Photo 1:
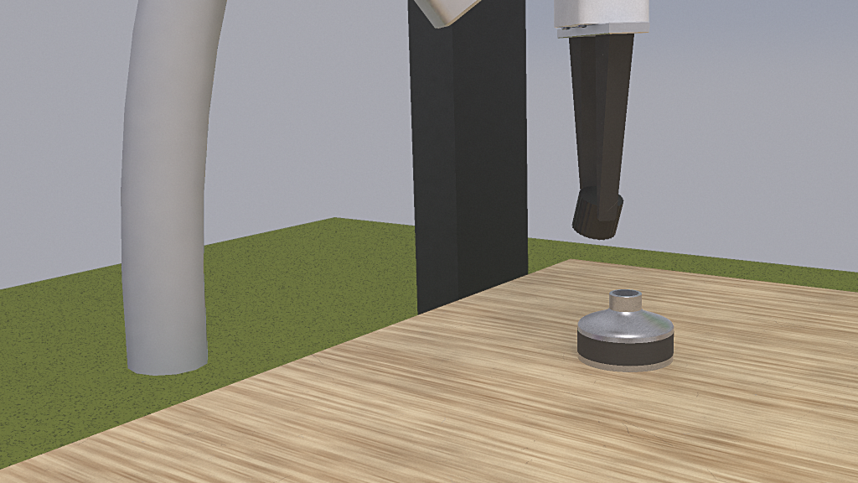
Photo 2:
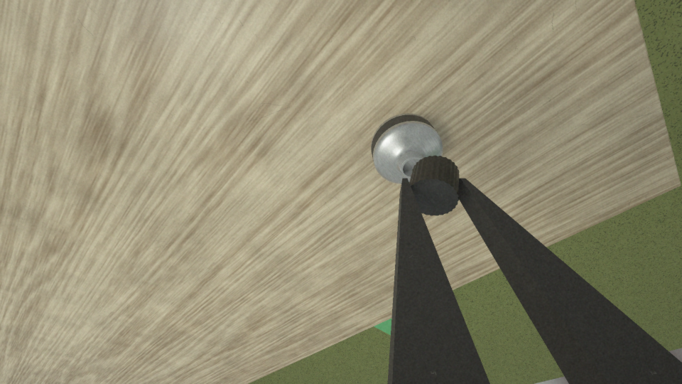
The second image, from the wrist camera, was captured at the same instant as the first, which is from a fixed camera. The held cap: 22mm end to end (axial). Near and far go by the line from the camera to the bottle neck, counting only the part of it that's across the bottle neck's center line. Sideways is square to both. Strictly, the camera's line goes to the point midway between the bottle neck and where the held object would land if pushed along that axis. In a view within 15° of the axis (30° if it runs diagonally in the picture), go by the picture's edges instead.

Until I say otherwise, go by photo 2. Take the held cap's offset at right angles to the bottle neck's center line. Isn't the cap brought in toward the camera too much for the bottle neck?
Yes

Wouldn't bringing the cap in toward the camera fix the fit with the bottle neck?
No

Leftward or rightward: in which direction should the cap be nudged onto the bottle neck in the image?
Leftward

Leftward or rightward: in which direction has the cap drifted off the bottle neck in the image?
Rightward

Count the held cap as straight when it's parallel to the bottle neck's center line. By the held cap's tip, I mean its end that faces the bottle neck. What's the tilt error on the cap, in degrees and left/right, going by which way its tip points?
20.2° right

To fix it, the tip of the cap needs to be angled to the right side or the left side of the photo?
It needs to be angled to the left side.
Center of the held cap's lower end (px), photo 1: [593, 228]
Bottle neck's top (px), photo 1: [625, 292]
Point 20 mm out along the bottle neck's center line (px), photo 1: [625, 261]
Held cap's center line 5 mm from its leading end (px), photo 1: [595, 221]
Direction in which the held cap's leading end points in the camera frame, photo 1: [-0.12, 0.86, 0.50]
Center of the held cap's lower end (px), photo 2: [434, 174]
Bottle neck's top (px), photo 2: [413, 168]
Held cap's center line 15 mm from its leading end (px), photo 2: [432, 189]
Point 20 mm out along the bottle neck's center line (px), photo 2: [419, 182]
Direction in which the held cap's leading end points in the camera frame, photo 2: [0.34, -0.64, 0.69]
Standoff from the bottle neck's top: 41.8 mm
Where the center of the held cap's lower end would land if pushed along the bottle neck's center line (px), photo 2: [417, 144]
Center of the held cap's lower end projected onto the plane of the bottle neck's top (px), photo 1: [593, 294]

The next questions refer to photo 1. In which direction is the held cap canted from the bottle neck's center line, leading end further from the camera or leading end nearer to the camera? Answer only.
Further

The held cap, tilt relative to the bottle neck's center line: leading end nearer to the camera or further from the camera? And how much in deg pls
17.3° further

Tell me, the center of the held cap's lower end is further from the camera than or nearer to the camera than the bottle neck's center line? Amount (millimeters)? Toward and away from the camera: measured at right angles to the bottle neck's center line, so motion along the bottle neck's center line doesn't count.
6.4 mm nearer

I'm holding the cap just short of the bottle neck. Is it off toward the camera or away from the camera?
It's off toward the camera.

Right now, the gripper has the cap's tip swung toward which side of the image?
Left

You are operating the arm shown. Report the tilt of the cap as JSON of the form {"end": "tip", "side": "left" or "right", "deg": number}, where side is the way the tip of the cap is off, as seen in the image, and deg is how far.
{"end": "tip", "side": "left", "deg": 11.9}
